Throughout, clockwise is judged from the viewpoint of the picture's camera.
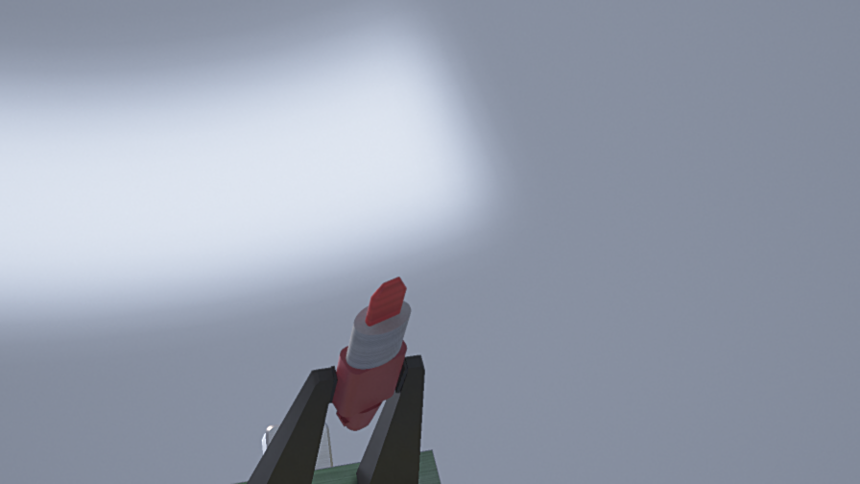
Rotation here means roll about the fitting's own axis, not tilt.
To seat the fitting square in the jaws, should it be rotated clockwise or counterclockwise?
Clockwise
